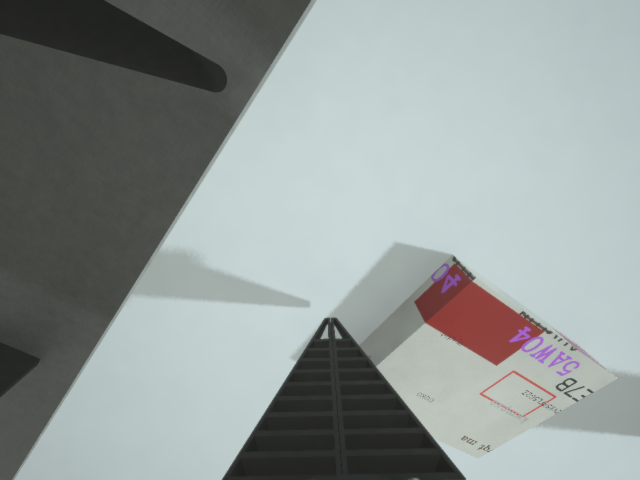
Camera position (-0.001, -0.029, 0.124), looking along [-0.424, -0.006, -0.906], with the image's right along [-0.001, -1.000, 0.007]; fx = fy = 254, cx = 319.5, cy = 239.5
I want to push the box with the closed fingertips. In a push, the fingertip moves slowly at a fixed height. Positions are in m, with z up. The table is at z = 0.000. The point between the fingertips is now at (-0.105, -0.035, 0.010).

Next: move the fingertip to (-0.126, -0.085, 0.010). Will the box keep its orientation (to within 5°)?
Yes.

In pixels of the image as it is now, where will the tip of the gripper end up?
(411, 346)

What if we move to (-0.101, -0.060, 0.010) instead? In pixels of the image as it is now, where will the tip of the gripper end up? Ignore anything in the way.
(374, 314)

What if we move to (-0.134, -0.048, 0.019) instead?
(351, 367)
